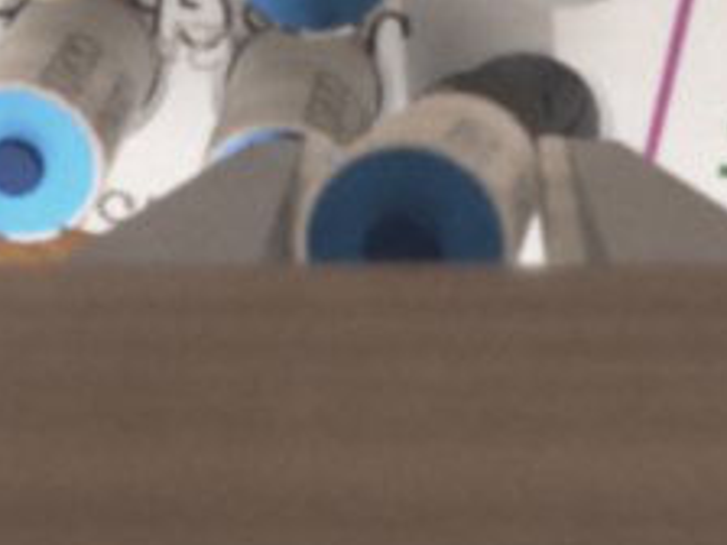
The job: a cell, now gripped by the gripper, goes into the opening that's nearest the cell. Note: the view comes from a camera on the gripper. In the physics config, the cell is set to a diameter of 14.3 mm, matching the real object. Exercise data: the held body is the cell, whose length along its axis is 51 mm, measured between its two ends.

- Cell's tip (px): [480, 143]
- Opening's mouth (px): [523, 130]
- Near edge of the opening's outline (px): [516, 57]
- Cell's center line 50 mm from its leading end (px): [404, 246]
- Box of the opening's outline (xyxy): [444, 56, 601, 202]
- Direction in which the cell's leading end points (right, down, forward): [0.13, -0.12, 0.98]
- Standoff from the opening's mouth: 3.0 mm
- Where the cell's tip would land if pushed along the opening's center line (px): [479, 131]
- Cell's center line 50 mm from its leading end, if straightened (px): [501, 444]

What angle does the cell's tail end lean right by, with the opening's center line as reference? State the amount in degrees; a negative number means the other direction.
-5

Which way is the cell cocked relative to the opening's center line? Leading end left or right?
Right

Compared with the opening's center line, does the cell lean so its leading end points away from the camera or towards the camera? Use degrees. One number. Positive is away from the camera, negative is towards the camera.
16

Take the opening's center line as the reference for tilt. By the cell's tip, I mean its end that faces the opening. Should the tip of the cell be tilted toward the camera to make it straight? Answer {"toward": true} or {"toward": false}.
{"toward": true}
